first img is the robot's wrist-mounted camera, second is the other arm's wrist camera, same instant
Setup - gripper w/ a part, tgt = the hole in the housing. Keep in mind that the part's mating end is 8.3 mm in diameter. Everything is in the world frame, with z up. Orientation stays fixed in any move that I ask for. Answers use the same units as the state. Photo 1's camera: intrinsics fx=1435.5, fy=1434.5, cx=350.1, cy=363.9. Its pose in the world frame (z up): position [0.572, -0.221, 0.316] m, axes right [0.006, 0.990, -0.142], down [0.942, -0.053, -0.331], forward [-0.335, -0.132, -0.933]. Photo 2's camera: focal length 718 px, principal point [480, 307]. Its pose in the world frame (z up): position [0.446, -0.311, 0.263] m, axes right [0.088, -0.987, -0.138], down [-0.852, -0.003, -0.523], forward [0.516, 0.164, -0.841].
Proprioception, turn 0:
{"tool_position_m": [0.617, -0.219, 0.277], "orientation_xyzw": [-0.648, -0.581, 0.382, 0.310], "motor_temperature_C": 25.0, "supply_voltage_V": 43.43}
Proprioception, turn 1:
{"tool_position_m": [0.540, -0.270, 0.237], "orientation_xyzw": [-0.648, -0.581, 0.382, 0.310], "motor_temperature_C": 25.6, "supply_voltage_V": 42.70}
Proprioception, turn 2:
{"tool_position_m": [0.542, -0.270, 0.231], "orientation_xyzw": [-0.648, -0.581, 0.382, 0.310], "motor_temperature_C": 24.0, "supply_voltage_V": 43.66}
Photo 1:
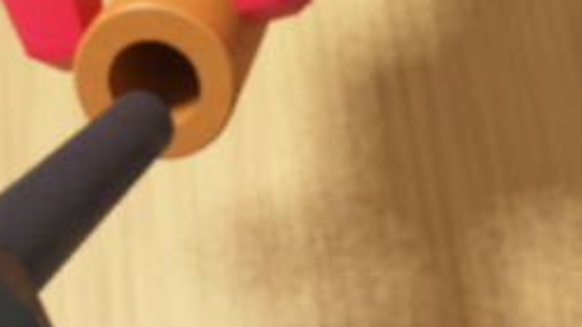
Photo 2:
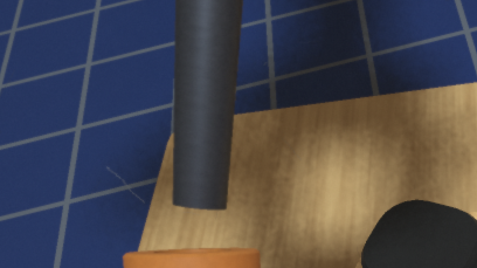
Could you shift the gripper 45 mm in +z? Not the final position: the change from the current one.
[0.000, 0.000, 0.045]
